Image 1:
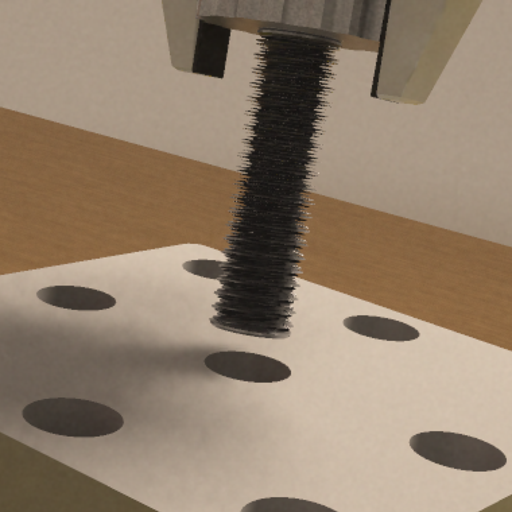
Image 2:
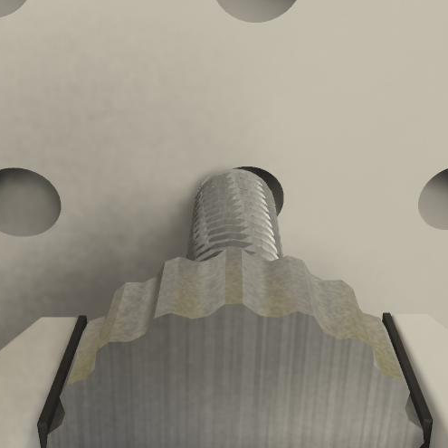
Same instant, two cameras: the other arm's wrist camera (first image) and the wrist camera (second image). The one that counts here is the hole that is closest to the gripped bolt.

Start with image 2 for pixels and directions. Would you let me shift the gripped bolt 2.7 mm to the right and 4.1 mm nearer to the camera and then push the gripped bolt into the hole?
No. That move goes the wrong way. Tilt the gripped bolt's back end 3.2 deg to the right and 9.4 deg further from the camera, pivoting on its leading end. Move the gripped bolt 2.7 mm to the right and 4.1 mm further from the camera. Then slide it straight in.
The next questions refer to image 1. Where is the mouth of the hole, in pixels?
(247,366)
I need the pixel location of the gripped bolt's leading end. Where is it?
(250,330)
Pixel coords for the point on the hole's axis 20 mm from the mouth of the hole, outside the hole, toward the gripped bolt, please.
(260,284)
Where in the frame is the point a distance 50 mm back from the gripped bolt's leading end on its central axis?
(286,115)
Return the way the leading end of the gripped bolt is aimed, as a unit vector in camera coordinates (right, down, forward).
[-0.16, 0.97, 0.16]
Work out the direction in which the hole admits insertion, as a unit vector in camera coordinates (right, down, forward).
[-0.13, 0.93, 0.33]
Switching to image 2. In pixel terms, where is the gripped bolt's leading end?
(234,204)
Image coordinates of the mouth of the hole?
(244,200)
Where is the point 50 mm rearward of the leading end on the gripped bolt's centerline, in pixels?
(235,322)
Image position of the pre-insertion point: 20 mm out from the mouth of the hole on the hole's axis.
(253,247)
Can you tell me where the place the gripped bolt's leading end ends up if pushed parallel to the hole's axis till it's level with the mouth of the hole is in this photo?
(232,189)
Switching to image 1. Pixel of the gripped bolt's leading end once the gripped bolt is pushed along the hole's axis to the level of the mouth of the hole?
(245,359)
